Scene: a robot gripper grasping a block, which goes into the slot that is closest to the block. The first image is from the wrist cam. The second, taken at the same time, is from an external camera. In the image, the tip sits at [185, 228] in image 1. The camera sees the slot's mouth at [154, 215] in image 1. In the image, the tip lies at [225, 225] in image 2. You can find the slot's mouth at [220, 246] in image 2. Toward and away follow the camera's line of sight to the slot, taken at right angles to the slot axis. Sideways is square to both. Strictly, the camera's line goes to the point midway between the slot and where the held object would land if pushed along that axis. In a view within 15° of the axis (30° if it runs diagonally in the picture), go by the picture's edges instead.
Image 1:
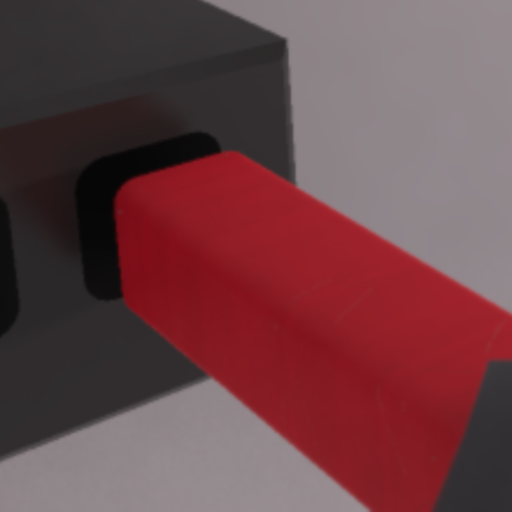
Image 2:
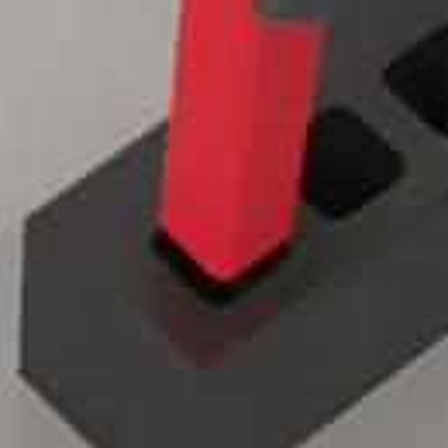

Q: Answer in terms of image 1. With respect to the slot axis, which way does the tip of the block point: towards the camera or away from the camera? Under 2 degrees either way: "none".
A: none
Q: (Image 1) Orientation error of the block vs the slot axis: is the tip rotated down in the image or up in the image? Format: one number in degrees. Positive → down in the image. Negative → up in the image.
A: 0
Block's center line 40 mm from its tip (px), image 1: [412, 389]
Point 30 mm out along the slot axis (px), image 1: [301, 323]
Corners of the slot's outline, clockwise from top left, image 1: [71, 164], [219, 124], [229, 261], [86, 309]
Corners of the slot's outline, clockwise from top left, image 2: [140, 240], [224, 180], [300, 252], [216, 314]
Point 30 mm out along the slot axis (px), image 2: [237, 121]
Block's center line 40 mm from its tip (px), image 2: [246, 51]
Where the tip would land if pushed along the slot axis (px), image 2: [221, 251]
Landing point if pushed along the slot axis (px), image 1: [157, 208]
